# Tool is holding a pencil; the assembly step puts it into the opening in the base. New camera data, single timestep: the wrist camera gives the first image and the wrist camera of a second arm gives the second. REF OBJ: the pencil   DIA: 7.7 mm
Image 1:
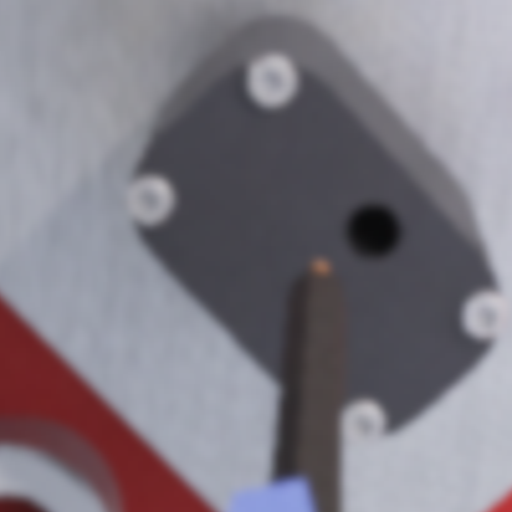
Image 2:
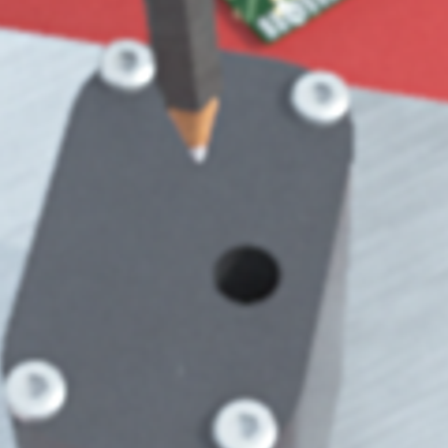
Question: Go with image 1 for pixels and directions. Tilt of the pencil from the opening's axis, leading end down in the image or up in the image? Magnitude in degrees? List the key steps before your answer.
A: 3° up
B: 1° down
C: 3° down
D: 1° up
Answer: Leading end at (319, 264)
50 mm back along its center line: (312, 379)
If it were straight, that would be at (318, 361)
The difference has a component of 18.2 px down in the image
At about 8.43 px/mm, that's 18.2 / 8.43 = 2.2 mm
Its tail end leans asin(2.2 / 50) = 3° that way, so its leading end points up in the image
Answer: A
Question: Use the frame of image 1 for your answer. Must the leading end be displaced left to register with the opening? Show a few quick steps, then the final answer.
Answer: Leading end at (319, 264), opening at (373, 231)
Gap along the axis ≈ 16.7 mm
Pushed straight in, it lands at (319, 238)
Its miss has a component of 54.0 px left
Scale that way ≈ 6.88 px/mm
Offset = 54.0 / 6.88 = 7.8 mm
Answer: No
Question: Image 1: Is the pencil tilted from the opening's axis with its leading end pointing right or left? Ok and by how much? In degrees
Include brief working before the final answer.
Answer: Leading end at (319, 264)
50 mm back along its center line: (312, 379)
If it were straight, that would be at (318, 361)
The difference has a component of 5.4 px left
At about 8.7 px/mm, that's 5.4 / 8.7 = 0.6 mm
Its tail end leans asin(0.6 / 50) = 1° that way, so its leading end points right
Answer: Right, 1°
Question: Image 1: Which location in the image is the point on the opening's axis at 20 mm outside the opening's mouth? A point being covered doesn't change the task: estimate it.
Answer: (376, 262)
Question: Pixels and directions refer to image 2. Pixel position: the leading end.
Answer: (198, 157)
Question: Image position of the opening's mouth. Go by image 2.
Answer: (246, 275)
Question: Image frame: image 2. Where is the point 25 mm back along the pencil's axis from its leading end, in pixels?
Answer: (182, 33)
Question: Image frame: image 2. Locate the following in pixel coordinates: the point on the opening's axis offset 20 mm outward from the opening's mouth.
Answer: (245, 186)
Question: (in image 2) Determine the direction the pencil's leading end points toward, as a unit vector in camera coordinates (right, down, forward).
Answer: [0.07, 0.55, 0.83]
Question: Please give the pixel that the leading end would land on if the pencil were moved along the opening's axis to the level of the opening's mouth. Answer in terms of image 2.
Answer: (201, 232)
